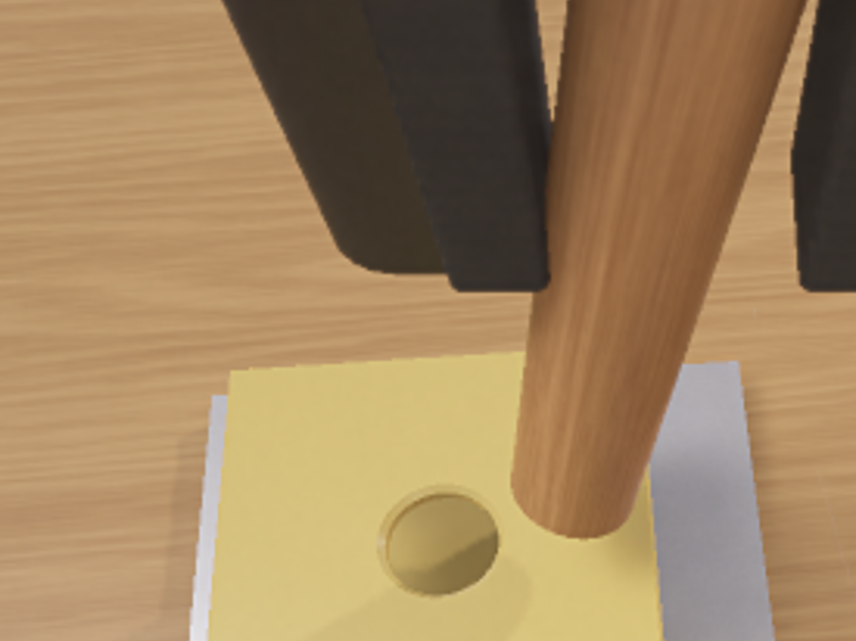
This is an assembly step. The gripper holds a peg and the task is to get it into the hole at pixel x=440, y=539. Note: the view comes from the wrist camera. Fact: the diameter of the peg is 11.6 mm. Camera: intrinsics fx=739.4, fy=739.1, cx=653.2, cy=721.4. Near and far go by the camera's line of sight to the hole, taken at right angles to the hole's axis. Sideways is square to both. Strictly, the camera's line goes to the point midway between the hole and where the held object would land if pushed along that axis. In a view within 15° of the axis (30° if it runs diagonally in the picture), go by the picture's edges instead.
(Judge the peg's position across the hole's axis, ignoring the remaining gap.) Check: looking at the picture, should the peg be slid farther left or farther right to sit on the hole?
Farther left
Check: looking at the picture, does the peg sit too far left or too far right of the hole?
Too far right
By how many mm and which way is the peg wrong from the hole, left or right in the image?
14 mm right
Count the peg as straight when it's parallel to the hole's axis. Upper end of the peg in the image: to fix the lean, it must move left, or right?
left
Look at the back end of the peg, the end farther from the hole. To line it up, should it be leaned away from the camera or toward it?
Toward it
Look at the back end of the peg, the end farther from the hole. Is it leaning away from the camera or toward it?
Away
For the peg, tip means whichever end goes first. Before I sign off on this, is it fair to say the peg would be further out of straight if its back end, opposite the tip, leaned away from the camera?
Yes
